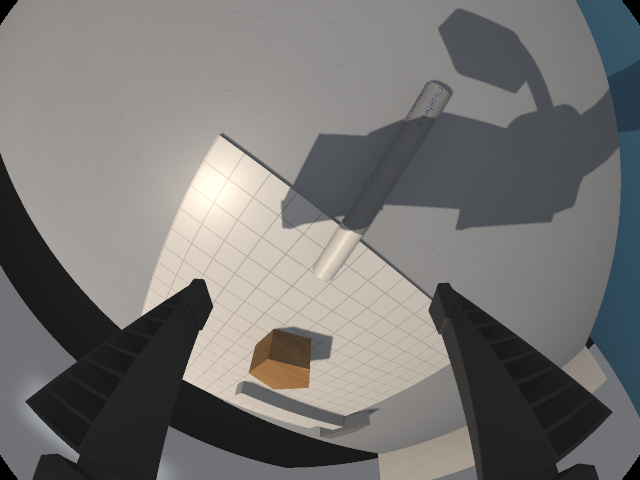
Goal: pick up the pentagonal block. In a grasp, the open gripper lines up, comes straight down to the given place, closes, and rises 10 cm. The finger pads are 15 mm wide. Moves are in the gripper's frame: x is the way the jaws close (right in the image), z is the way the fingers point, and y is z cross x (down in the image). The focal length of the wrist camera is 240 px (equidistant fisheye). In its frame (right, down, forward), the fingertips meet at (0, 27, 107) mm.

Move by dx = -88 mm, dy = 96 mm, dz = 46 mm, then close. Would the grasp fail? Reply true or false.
true

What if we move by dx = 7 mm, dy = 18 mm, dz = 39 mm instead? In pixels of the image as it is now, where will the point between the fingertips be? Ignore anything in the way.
(333, 279)

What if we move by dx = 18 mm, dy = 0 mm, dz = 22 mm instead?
(354, 272)

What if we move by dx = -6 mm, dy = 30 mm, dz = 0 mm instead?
(308, 339)

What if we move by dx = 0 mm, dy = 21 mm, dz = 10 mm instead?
(320, 315)

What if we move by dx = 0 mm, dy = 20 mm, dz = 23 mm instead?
(321, 299)

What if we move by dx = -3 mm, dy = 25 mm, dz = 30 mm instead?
(316, 297)
